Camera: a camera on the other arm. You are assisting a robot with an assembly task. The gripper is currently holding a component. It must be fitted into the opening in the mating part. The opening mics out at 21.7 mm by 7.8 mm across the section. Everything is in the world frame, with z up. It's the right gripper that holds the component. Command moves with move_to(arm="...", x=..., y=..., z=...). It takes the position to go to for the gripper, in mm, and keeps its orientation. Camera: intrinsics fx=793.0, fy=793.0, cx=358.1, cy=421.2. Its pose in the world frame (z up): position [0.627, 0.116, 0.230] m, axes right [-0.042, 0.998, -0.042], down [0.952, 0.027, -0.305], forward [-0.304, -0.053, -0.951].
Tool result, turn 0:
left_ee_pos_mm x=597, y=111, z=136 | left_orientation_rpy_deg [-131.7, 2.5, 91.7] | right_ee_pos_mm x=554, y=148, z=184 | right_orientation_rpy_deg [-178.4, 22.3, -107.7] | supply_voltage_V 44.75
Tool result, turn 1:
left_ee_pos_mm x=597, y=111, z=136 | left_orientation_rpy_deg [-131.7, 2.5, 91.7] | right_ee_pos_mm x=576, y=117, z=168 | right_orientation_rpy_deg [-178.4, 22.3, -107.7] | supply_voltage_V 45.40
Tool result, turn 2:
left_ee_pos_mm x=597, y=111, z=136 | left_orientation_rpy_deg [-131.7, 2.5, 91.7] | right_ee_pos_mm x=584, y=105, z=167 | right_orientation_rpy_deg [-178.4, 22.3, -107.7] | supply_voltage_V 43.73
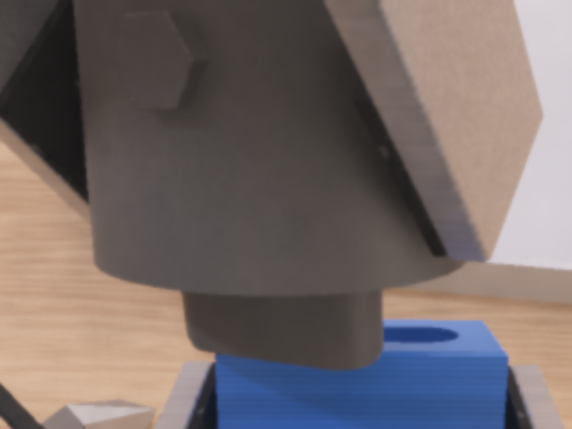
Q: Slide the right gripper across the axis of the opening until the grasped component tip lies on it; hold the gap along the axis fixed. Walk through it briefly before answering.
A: Now at x=584, y=105, z=167
Move by x=-7, y=7, z=-9
x: 584 - 7 = 577
y: 105 + 7 = 112
z: 167 - 9 = 158
So: move_to(arm="right", x=577, y=112, z=158)
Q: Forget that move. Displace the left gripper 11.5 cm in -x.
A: move_to(arm="left", x=482, y=111, z=136)
